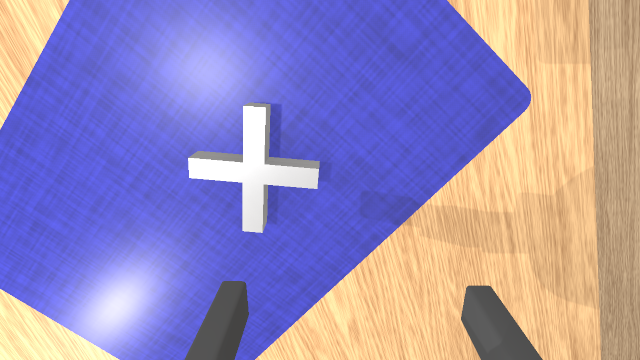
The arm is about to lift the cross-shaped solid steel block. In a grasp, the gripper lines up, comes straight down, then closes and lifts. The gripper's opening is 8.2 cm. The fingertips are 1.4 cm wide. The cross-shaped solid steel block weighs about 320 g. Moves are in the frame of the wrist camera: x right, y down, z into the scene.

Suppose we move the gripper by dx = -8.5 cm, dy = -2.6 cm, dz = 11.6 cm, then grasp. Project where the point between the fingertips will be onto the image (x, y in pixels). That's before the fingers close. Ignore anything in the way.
(220, 207)

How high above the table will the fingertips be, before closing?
0.8 cm

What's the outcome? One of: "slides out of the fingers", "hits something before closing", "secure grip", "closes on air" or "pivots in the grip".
secure grip
